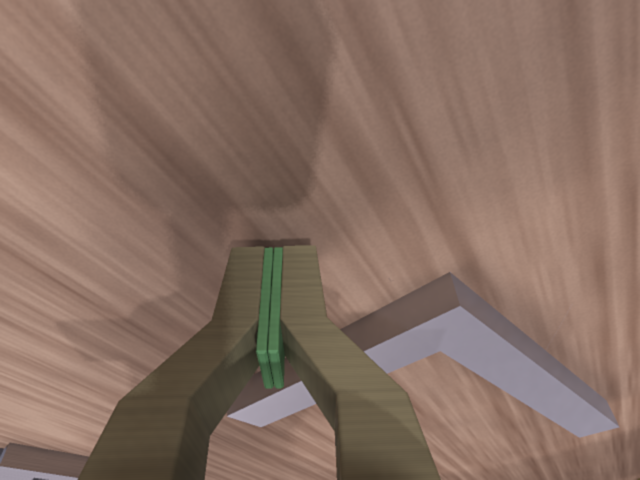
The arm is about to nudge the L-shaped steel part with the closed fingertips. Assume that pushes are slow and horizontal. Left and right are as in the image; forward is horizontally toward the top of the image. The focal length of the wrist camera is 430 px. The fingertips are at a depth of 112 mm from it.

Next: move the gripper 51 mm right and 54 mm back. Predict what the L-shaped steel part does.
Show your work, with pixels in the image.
The push goes from (276, 268) to (431, 362).
In the image, it goes mostly right.
The center of mass is at (449, 372).
The push's line passes through the center of mass.
Pushing right, through the center of mass, slides it with almost no turn.
Answer: It slides along with almost no turn.
